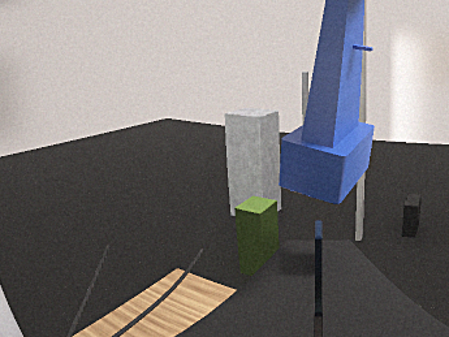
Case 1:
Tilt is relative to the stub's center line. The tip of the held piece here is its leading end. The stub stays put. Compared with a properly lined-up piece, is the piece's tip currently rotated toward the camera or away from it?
The tip is rotated 5° away from the camera.
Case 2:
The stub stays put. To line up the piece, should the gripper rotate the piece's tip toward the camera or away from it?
Rotate the tip 5° toward the camera.
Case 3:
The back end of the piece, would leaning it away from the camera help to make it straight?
Yes
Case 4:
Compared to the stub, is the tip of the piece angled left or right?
Left.
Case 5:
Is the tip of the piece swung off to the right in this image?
No.
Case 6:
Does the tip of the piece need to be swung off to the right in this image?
Yes.
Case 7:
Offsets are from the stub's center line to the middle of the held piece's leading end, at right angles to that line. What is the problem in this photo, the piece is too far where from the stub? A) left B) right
B
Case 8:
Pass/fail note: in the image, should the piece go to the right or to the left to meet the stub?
To the left
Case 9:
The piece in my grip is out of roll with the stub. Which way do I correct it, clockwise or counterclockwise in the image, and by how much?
Counterclockwise, by 24°.
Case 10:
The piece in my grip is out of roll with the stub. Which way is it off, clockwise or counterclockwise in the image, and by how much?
Clockwise, by 24°.
